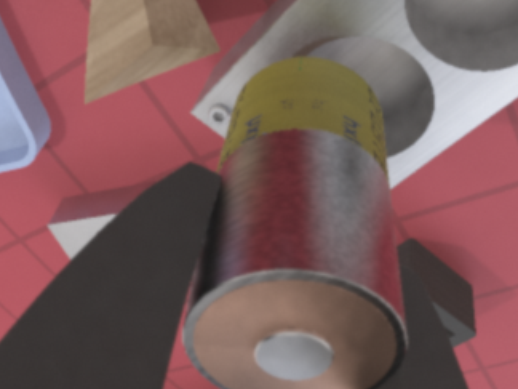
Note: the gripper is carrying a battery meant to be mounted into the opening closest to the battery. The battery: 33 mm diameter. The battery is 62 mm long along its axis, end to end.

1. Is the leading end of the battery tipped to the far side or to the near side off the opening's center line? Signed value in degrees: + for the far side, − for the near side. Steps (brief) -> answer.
If it were straight, the battery would be seen about 35° from end-on
It's seen about 32° from end-on
Its tail end leans 35 - 32 = 3° to the near side, so its leading end points to the far side
Final answer: +3
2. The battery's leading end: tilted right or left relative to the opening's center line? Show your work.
Leading end at (307, 123)
50 mm back along its center line: (296, 295)
If it were straight, that would be at (267, 302)
The difference has a component of 27.7 px right
At about 6.29 px/mm, that's 27.7 / 6.29 = 4.4 mm
Its tail end leans asin(4.4 / 50) = 5° that way, so its leading end points left
Final answer: left
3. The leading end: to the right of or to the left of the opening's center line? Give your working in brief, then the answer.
Leading end at (307, 123), opening at (361, 102)
Gap along the axis ≈ 9.5 mm
Pushed straight in, it lands at (312, 100)
Its miss has a component of 47.8 px left
Scale that way ≈ 4.34 px/mm
Offset = 47.8 / 4.34 = 11.0 mm
Final answer: left
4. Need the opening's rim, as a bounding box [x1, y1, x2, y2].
[288, 37, 434, 161]
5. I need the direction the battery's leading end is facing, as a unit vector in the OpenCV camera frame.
[-0.10, -0.67, 0.74]
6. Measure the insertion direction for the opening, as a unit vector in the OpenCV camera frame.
[0.00, -0.70, 0.72]
